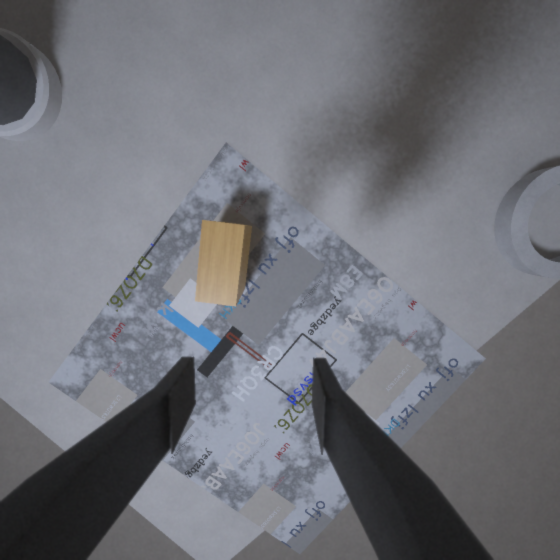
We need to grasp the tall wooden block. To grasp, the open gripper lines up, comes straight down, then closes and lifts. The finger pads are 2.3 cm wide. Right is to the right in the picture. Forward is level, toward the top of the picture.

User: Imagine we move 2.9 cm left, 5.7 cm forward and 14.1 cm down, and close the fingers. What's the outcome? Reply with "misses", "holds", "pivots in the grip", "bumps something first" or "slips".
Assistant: holds

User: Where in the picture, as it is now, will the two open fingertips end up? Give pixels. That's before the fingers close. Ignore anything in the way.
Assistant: (199, 242) and (262, 243)
